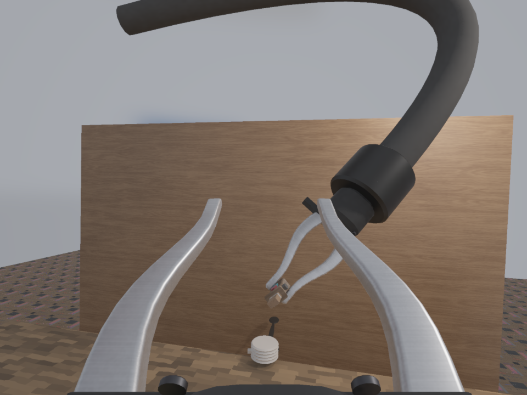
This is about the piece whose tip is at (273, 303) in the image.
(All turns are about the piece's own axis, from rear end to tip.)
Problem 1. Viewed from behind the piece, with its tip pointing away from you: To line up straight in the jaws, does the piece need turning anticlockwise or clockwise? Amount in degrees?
8 degrees clockwise
